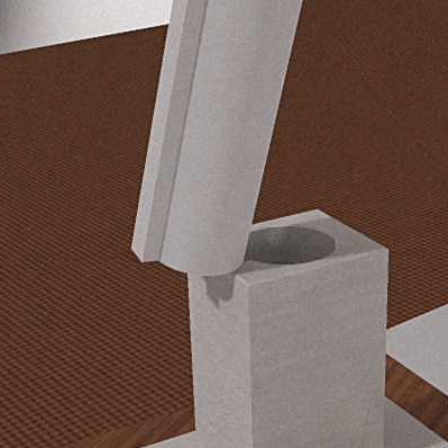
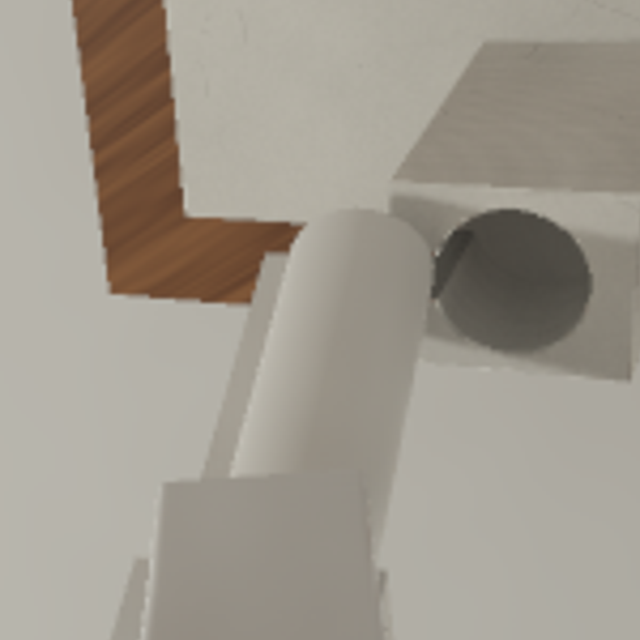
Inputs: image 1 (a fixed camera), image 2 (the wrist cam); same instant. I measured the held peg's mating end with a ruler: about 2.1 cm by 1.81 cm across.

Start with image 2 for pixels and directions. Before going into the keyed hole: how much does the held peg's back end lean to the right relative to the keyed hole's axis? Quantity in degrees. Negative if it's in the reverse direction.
12
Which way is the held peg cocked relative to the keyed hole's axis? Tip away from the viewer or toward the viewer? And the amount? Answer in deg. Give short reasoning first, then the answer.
Tip at (361, 267)
30 mm back along its center line: (322, 435)
If it were straight, that would be at (283, 387)
The difference has a component of 27.7 px away from the viewer
At about 7.23 px/mm, that's 27.7 / 7.23 = 3.8 mm
Its back end leans asin(3.8 / 30) = 7° that way, so its tip points toward the viewer
So: 7° toward
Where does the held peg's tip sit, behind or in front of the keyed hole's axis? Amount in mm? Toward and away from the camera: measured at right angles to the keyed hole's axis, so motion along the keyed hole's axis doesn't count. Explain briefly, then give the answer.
Image 2: tip at (361, 267), keyed hole at (510, 284)
Image 1: tip at (195, 248), keyed hole at (285, 243)
Let g be the gap along the axis, d the offset away from image 2's camera, and s the offset to the right in image 2
s ≈ -17.0 mm
In image 2 it looks 5.7 mm out along the axis: 0.49 g + 0.87 d + 0.07 s = 5.7
In image 1 it looks -0.8 mm out along the axis: 0.92 g - 0.39 d + 0.03 s = -0.8
Solving: g = 2.5 mm, d = 6.5 mm
So: 6.5 mm behind
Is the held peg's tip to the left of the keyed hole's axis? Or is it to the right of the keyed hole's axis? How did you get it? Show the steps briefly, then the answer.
Tip at (361, 267), keyed hole at (510, 284)
Gap along the axis ≈ 2.4 mm
Pushed straight in, it lands at (366, 259)
Its miss has a component of 136.9 px to the left
Scale that way ≈ 8.03 px/mm
Offset = 136.9 / 8.03 = 17.0 mm
So: left
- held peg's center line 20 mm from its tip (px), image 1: (215, 151)
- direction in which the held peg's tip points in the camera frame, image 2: [0.24, -0.78, 0.57]
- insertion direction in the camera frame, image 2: [0.40, -0.62, 0.67]
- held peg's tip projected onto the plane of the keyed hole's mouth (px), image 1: (196, 260)
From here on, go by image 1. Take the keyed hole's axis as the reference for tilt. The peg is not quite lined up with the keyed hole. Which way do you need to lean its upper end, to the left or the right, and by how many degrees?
To the left, 13°
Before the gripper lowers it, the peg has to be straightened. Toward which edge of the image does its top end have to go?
Left
